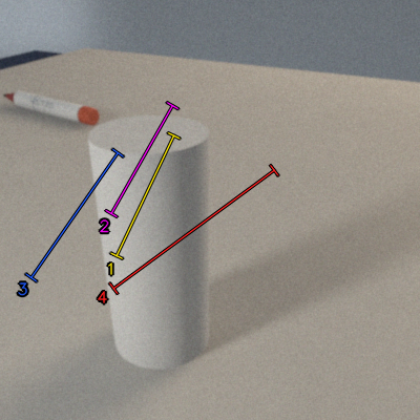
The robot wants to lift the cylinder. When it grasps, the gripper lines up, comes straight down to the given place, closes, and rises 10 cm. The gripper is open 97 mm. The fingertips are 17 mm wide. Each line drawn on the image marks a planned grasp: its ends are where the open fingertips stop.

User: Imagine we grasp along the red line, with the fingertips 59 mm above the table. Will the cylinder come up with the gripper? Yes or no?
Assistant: No
